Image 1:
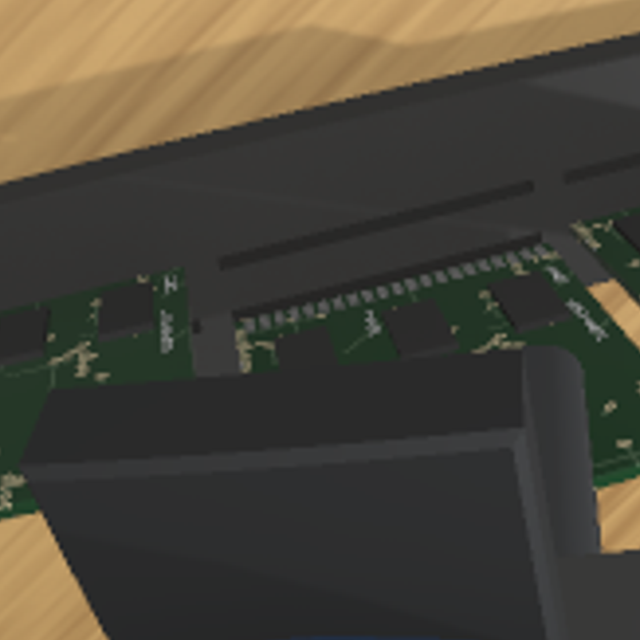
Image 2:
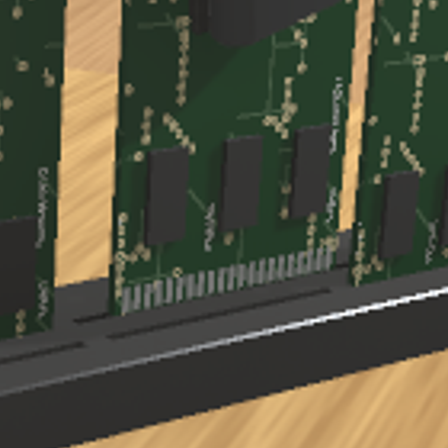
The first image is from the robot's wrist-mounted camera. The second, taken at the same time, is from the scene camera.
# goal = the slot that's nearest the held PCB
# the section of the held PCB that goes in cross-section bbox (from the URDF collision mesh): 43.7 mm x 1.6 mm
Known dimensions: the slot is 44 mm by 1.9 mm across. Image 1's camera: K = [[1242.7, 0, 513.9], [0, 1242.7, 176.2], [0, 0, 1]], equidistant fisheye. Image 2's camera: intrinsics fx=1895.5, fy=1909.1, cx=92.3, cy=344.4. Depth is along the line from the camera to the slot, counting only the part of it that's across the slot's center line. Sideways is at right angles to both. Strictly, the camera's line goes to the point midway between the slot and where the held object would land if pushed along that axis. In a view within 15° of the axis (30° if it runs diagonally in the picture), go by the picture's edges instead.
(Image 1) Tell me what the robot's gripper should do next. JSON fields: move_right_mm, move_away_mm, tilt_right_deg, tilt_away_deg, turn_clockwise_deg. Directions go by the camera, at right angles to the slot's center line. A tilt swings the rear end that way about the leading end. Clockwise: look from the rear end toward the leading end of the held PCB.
{"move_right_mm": 0.0, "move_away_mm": 0.0, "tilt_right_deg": 0, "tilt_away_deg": 0, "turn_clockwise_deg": 0}
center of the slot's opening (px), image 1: [389, 278]
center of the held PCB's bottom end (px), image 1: [393, 287]
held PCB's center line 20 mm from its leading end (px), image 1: [425, 351]
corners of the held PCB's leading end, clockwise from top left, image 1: [236, 321], [545, 242], [547, 253], [239, 332]
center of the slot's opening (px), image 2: [224, 312]
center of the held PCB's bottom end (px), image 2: [225, 290]
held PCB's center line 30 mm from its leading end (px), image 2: [239, 90]
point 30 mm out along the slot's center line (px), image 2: [238, 114]
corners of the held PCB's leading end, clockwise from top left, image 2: [108, 313], [326, 267], [333, 269], [115, 316]
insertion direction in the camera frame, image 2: [-0.05, 0.94, 0.34]
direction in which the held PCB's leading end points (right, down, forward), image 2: [-0.04, 0.94, 0.34]
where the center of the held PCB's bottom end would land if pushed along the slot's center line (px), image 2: [224, 312]
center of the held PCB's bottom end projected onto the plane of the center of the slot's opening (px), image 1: [389, 278]
